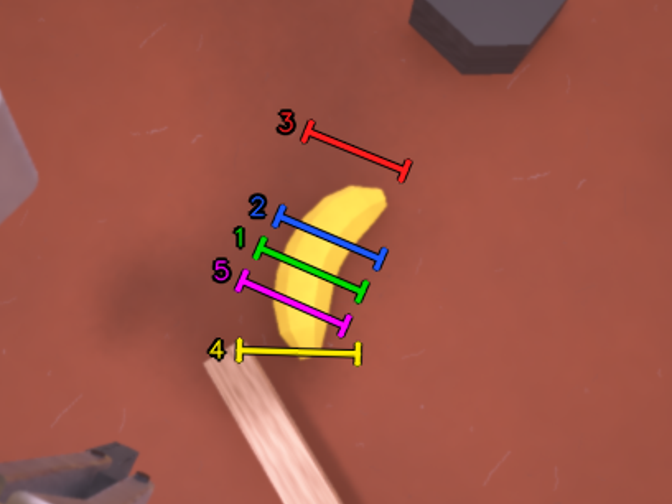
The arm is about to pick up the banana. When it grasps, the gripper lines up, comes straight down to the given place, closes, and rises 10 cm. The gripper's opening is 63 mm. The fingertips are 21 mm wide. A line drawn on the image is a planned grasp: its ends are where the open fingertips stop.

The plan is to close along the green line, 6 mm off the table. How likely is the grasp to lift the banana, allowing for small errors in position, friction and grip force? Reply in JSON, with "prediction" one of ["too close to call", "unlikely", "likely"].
{"prediction": "likely"}
